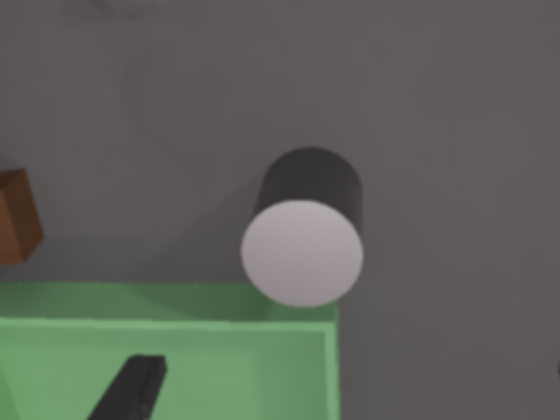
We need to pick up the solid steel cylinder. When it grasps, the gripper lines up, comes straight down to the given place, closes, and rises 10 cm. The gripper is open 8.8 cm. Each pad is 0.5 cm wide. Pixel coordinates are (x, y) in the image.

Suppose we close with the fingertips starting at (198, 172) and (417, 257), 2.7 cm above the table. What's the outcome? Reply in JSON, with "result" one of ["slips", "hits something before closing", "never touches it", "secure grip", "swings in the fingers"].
{"result": "secure grip"}
